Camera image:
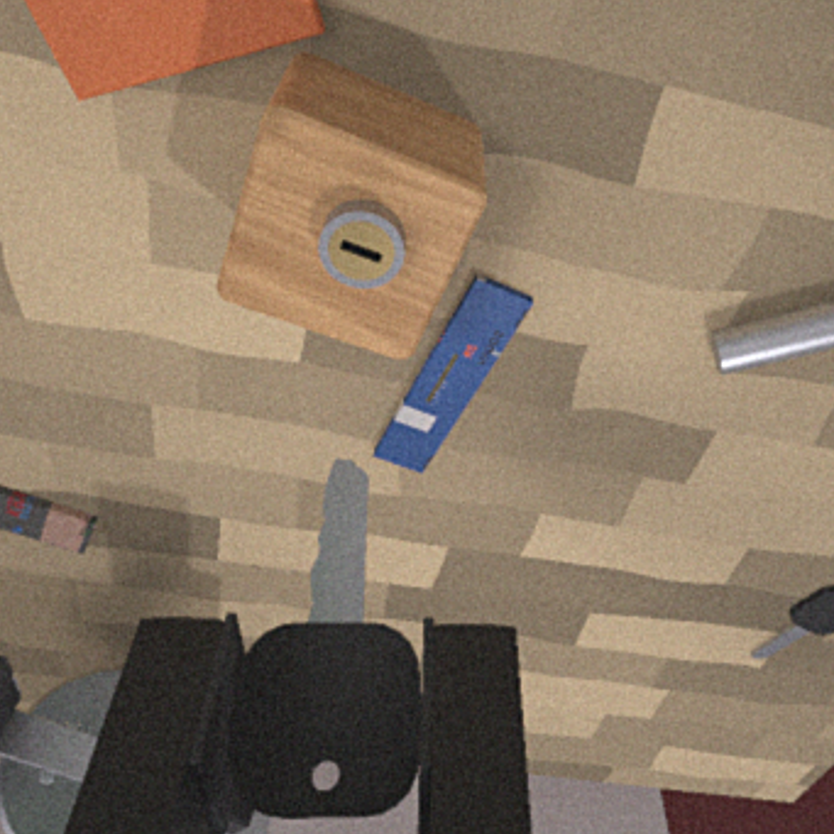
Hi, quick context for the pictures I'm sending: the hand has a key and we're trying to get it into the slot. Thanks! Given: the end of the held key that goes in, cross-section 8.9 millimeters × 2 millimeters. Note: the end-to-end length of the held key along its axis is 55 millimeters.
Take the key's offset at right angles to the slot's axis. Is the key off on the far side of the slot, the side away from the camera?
Yes

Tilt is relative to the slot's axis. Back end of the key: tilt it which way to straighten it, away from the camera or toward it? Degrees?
Toward the camera, 20°

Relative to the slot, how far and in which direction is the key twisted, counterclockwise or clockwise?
It's twisted 21° counterclockwise.

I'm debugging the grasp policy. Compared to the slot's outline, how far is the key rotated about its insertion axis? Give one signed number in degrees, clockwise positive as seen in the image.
-21°

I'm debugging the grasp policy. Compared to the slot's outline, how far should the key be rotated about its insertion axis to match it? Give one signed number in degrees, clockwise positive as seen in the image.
21°

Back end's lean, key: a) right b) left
a

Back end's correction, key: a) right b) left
b

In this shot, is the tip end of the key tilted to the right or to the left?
It's tilted to the left.

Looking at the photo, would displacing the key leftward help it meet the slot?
Yes

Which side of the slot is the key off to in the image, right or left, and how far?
Right, 3.2 mm
